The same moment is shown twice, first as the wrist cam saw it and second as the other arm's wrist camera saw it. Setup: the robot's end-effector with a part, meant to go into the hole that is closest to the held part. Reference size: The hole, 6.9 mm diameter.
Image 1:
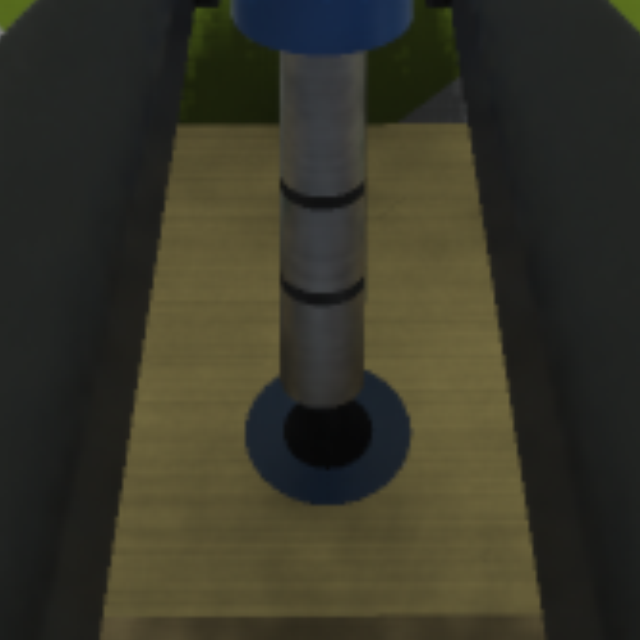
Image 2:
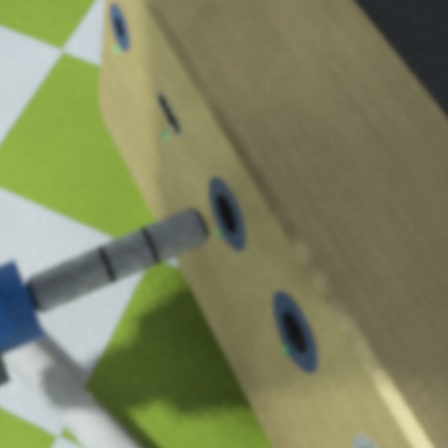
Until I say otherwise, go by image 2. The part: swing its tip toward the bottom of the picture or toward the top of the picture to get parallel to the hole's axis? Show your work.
Tip at x=203, y=222
30 mm back along its center line: x=30, y=297
If it were straight, that would be at x=27, y=282
The difference has a component of 15.2 px toward the bottom of the picture
At about 6.54 px/mm, that's 15.2 / 6.54 = 2.3 mm
Its back end leans asin(2.3 / 30) = 4° that way, so its tip points toward the top of the picture
So: down
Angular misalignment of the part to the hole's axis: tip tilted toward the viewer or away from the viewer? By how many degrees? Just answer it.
9° toward
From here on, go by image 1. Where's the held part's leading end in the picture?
x=322, y=390
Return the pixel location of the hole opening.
x=327, y=430
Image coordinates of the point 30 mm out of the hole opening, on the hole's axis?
x=326, y=103
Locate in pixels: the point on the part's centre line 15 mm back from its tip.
x=322, y=204
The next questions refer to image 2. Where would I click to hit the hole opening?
x=226, y=213
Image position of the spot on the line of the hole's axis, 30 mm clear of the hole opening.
x=53, y=272
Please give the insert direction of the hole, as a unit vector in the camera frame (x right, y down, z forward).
[0.93, -0.27, 0.24]
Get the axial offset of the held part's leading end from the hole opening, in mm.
4.4
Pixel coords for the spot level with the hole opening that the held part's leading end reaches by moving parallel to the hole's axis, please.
x=228, y=214
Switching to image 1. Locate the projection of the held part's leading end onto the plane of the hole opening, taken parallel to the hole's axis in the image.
x=322, y=435
